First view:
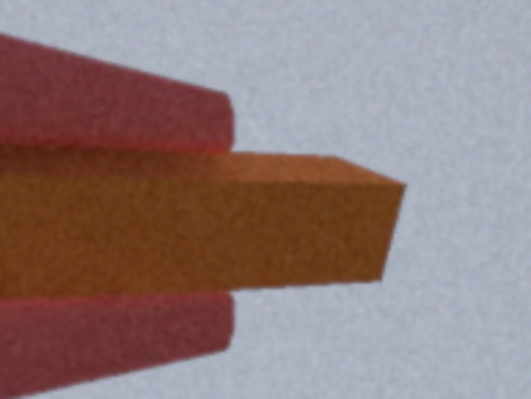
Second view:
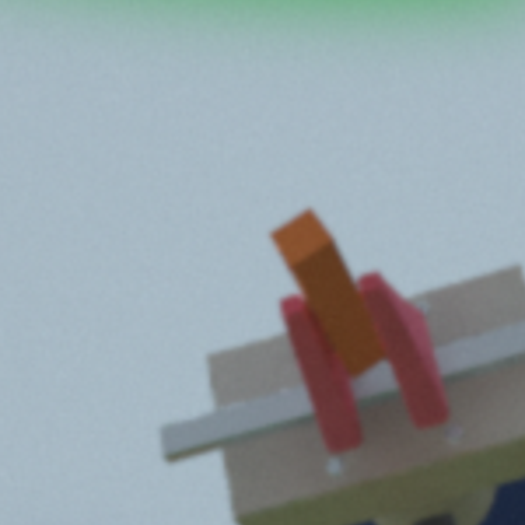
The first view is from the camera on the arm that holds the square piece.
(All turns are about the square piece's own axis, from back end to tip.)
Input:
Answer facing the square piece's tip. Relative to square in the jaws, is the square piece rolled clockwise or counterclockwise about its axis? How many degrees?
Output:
20° counterclockwise
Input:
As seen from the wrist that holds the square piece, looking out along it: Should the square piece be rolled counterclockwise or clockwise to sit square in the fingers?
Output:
counterclockwise
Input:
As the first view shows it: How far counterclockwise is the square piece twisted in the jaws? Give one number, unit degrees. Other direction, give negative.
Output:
-20
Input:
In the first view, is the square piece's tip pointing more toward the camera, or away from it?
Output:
away
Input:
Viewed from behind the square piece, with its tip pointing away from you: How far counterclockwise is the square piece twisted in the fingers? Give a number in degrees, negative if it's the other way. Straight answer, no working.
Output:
-20
